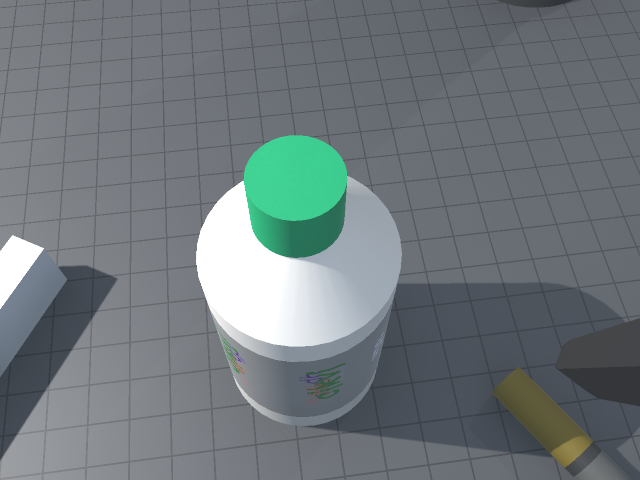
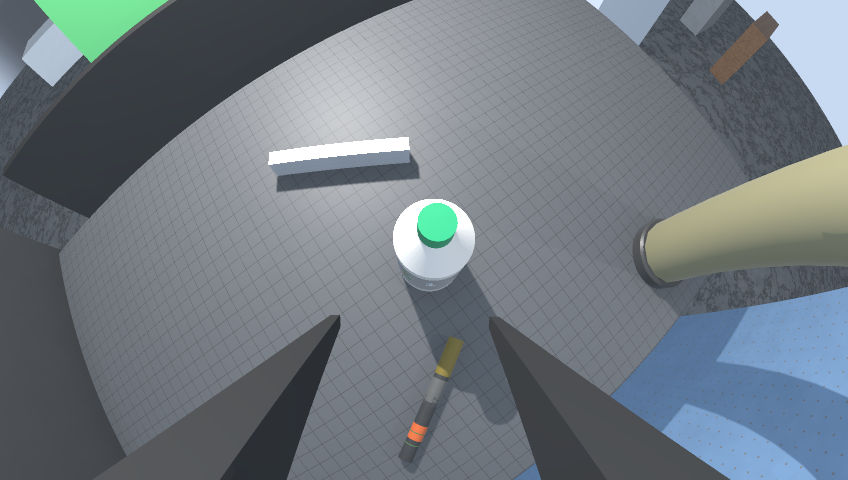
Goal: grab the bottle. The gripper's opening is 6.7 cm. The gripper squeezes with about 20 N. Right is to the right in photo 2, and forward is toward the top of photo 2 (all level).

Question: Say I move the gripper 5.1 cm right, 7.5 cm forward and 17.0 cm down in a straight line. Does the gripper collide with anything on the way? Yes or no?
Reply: Yes
